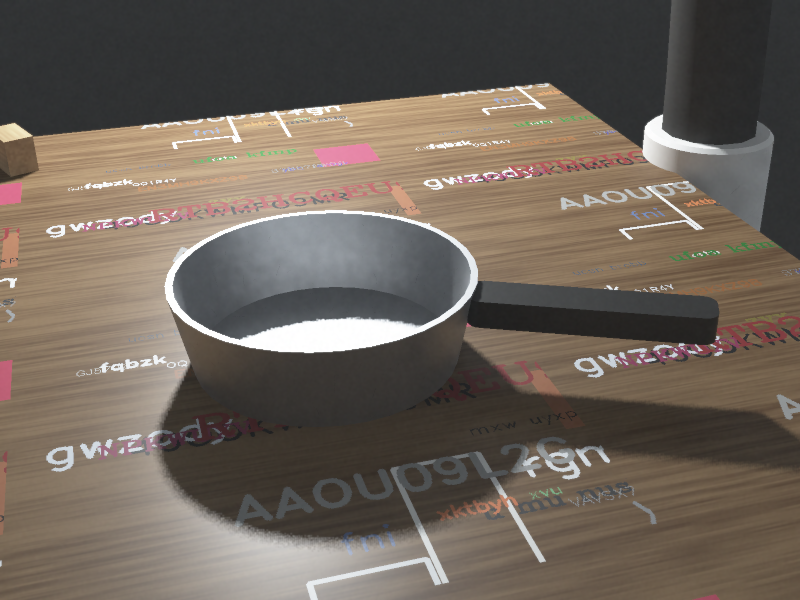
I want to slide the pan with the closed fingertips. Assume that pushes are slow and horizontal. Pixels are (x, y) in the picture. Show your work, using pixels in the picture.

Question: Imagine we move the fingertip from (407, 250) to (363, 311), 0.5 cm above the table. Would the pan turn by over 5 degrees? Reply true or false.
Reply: Center of mass: (340, 326)
Looking along the push, its line passes 0.1 cm right of the center of mass.
That leaves almost no lever to turn it.
Answer: false
